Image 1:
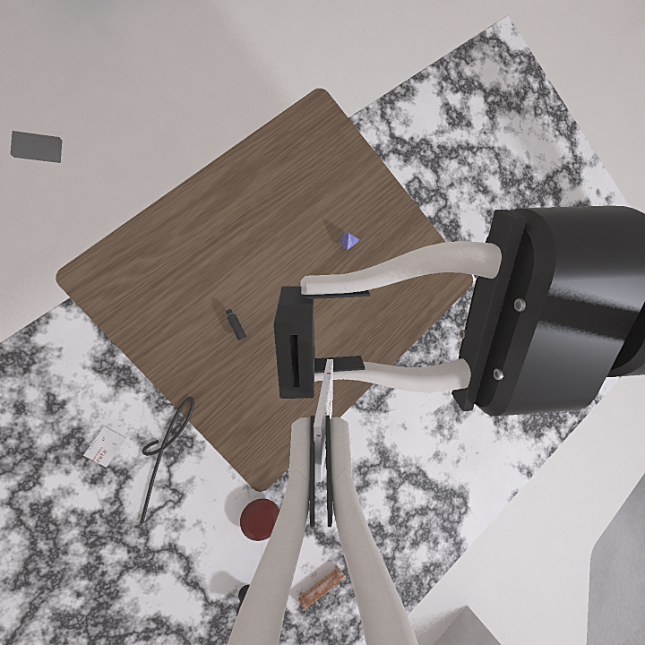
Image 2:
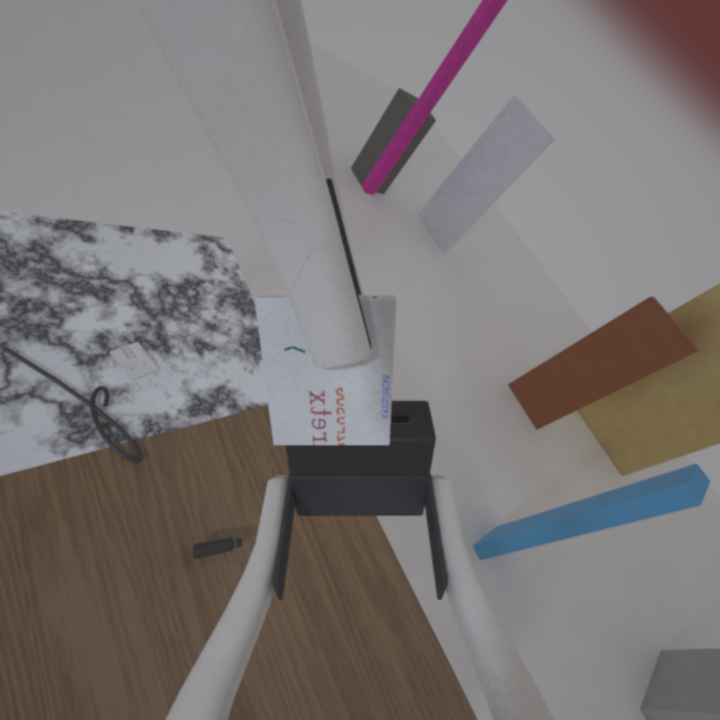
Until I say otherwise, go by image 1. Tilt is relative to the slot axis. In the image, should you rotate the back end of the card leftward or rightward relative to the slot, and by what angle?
Rightward, 8.2°
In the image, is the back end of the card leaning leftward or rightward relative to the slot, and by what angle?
Leftward, 8.2°
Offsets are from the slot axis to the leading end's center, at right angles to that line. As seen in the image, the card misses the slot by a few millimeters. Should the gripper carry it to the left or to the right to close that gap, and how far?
To the left, 13 mm
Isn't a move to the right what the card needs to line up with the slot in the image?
No
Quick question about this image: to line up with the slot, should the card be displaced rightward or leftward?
It should be displaced leftward.
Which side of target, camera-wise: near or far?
Far.
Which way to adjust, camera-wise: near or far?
Near.
